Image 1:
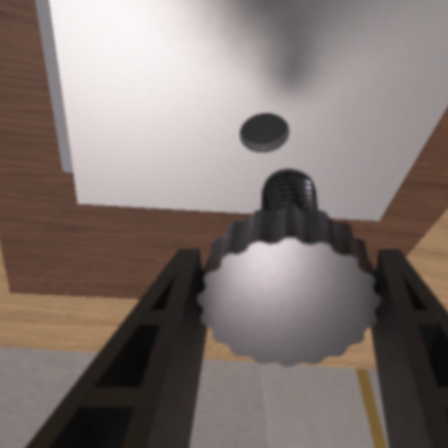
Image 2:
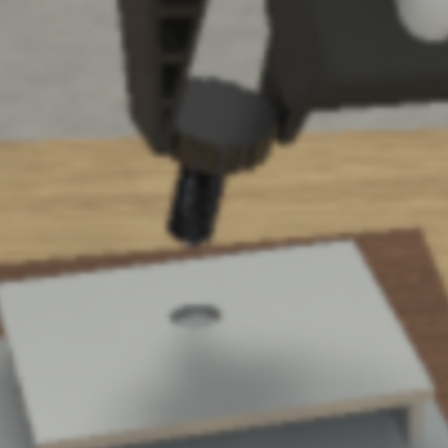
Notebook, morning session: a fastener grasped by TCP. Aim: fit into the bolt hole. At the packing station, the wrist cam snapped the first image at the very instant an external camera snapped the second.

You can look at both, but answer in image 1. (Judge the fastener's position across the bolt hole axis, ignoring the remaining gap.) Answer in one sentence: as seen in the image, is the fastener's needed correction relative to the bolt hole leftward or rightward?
Its needed correction is leftward.

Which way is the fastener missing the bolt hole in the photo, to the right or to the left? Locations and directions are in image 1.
It's missing it to the right.

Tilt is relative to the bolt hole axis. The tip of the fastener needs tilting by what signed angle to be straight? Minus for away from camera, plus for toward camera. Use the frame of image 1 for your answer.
+15°

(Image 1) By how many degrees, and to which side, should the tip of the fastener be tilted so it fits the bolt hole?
6° to the left

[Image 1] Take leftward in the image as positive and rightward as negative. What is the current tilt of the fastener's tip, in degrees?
-6°

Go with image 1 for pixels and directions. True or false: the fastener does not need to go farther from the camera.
False

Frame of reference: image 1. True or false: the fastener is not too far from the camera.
True
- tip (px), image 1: (289, 191)
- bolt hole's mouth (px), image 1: (264, 133)
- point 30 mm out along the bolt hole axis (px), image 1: (279, 224)
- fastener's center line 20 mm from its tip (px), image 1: (289, 250)
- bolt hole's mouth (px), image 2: (195, 316)
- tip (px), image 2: (189, 232)
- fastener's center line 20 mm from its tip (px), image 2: (204, 163)
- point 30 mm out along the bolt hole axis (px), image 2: (189, 204)
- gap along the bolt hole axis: 25 mm
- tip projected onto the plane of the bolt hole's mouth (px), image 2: (194, 327)
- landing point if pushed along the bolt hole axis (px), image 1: (274, 116)

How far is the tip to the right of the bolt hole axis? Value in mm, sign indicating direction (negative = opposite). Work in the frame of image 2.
0

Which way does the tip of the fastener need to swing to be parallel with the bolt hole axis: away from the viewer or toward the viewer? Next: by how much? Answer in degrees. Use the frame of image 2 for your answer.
10° toward

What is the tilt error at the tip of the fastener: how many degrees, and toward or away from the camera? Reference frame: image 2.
10° away from the camera
